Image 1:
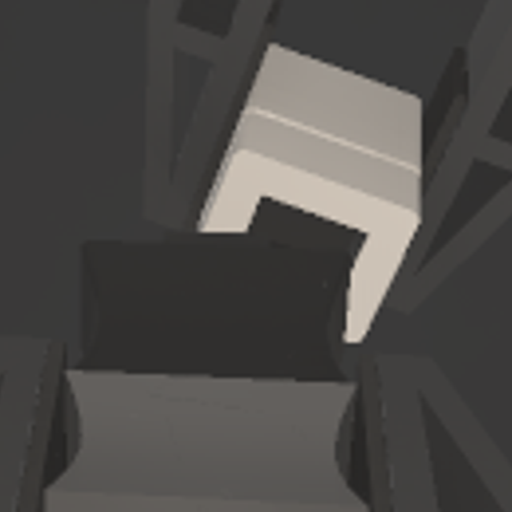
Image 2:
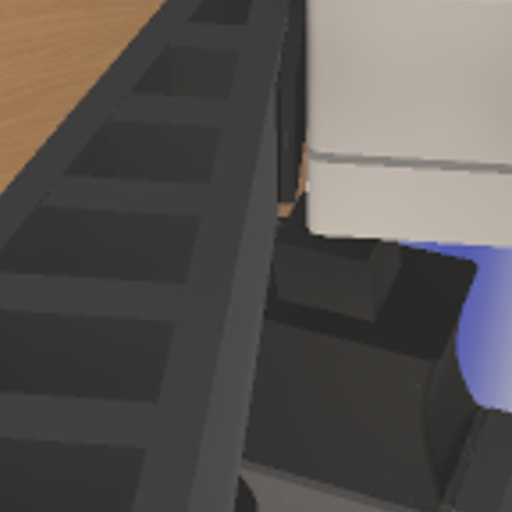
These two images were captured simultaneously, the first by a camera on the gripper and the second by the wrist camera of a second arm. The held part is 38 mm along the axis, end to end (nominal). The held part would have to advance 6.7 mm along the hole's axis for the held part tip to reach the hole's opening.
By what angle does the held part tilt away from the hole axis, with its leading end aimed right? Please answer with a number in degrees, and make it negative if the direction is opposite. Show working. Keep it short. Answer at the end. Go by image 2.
Leading end at (333, 225)
30 mm back along its center line: (361, 467)
If it were straight, that would be at (331, 459)
The difference has a component of 30.6 px right
At about 10.84 px/mm, that's 30.6 / 10.84 = 2.8 mm
Its back end leans asin(2.8 / 30) = 5° that way, so its leading end points left
So: -5

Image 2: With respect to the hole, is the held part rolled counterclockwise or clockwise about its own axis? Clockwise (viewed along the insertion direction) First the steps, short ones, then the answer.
Across its leading end, its midline runs from (288, 215) to (380, 236)
Matched to the hole, that would run from (284, 225) to (383, 225)
So it's rolled about 17° counterclockwise
So: counterclockwise

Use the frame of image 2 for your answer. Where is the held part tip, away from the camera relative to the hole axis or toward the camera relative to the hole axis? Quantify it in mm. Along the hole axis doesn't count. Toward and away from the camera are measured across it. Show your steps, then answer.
Image 2: leading end at (333, 225), hole at (420, 172)
Image 1: leading end at (215, 263), hole at (299, 249)
Let g be the gap along the axis, d the offset away from image 2's camera, and s the offset to the right in image 2
s ≈ -6.9 mm
In image 2 it looks 4.7 mm out along the axis: 0.72 g - 0.69 d - 0.03 s = 4.7
In image 1 it looks 2.2 mm out along the axis: 0.5 g + 0.83 d + 0.23 s = 2.2
Solving: g = 6.7 mm, d = 0.5 mm
So: 0.5 mm away

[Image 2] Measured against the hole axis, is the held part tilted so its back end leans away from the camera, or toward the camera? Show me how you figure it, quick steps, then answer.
Leading end at (333, 225)
30 mm back along its center line: (361, 467)
If it were straight, that would be at (331, 459)
The difference has a component of 7.6 px toward the camera
At about 9.6 px/mm, that's 7.6 / 9.6 = 0.8 mm
Its back end leans asin(0.8 / 30) = 2° that way, so its leading end points away from the camera
So: toward
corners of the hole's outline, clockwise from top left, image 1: (261, 194), (369, 233), (336, 302), (232, 264)
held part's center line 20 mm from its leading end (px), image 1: (209, 405)
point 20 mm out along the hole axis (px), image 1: (280, 379)
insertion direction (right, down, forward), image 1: [0.17, -0.48, 0.86]
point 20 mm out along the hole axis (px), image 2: (412, 343)
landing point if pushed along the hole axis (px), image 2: (334, 164)
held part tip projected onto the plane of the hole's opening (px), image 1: (224, 224)

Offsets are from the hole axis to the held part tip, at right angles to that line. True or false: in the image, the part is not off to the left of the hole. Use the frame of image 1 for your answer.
False

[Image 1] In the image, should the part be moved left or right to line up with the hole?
Right
